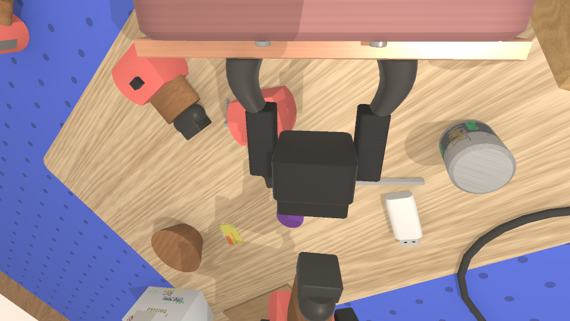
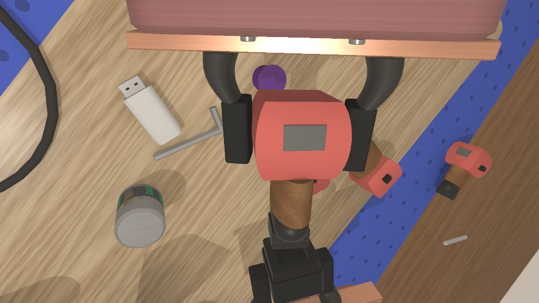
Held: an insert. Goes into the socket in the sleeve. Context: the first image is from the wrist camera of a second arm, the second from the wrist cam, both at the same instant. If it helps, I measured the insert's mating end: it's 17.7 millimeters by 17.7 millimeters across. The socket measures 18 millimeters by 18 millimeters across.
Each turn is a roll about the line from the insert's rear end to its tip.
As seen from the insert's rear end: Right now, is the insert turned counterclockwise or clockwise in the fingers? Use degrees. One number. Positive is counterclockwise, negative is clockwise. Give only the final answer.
13
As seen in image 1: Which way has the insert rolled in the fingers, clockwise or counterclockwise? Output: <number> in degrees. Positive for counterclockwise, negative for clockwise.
-13
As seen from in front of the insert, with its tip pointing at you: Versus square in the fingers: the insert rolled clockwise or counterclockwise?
clockwise
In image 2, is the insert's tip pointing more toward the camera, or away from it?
away
